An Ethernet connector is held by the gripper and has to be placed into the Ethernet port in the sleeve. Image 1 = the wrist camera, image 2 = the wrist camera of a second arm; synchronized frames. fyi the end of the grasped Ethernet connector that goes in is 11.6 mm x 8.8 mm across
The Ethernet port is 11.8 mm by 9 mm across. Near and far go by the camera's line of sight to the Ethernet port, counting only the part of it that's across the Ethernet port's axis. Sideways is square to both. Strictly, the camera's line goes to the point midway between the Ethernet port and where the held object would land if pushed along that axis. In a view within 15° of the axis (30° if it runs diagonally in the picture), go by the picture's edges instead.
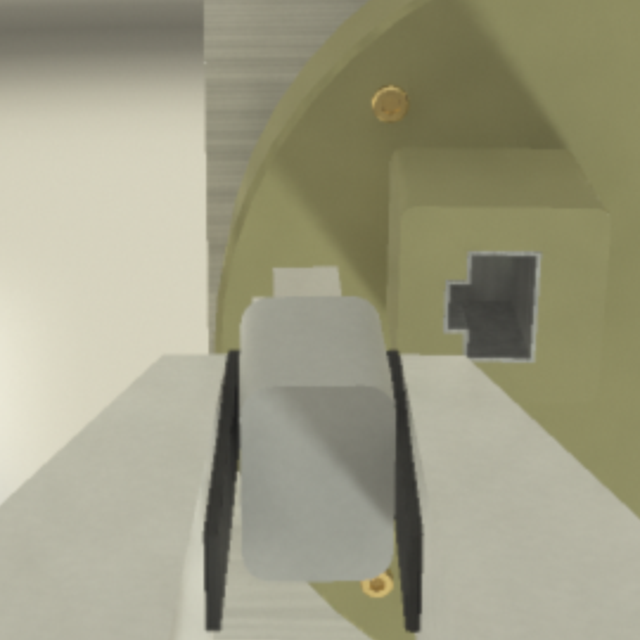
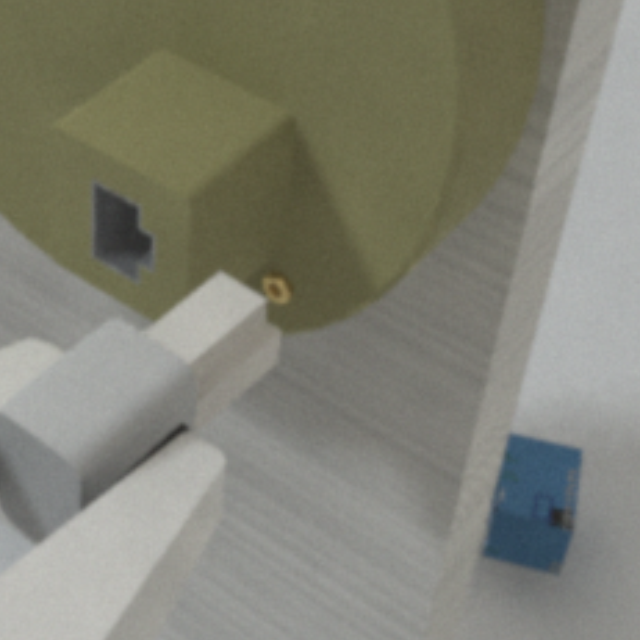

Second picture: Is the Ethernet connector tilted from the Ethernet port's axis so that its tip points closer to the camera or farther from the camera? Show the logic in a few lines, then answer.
If it were straight, the Ethernet connector would be seen about 54° from end-on
It's seen about 55° from end-on
Its tail end leans 55 - 54 = 1° farther from the camera, so its tip points closer to the camera
Answer: Closer
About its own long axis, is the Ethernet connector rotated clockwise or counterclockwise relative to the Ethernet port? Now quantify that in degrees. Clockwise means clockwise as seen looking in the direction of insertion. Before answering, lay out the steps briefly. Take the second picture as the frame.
Across its tip, its midline runs from (211, 302) to (273, 340)
Matched to the Ethernet port, that would run from (211, 302) to (273, 340)
So it's rolled about 0°
Answer: 0°
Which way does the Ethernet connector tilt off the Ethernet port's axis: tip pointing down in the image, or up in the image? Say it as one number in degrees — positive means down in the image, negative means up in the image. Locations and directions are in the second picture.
+2
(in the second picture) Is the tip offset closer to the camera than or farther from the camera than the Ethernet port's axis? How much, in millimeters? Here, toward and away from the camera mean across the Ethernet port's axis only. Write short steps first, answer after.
The second picture: tip at (242, 321), Ethernet port at (116, 232)
The first picture: tip at (305, 318), Ethernet port at (501, 307)
Let g be the gap along the axis, d the offset away from the second picture's camera, and s the offset downward in the second picture
s ≈ 17.3 mm
In the second picture it looks -5.0 mm out along the axis: 0.82 g + 0.57 d - 0.03 s = -5.0
In the first picture it looks -4.7 mm out along the axis: 0.43 g - 0.56 d - 0.71 s = -4.7
Solving: g = 2.6 mm, d = -11.6 mm
Answer: 11.6 mm closer
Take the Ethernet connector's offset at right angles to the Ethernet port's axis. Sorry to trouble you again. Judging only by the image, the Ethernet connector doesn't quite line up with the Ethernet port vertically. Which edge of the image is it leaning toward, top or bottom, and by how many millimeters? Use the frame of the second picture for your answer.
Bottom, 17.3 mm
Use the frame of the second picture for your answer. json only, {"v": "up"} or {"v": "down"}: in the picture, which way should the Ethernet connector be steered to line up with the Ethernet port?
{"v": "up"}
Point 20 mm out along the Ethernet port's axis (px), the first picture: (530, 397)
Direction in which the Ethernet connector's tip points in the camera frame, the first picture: [-0.03, -0.28, 0.96]
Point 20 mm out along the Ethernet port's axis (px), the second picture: (2, 321)
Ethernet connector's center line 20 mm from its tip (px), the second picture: (122, 420)
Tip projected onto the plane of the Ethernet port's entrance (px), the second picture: (255, 309)
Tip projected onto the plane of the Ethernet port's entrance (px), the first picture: (305, 308)
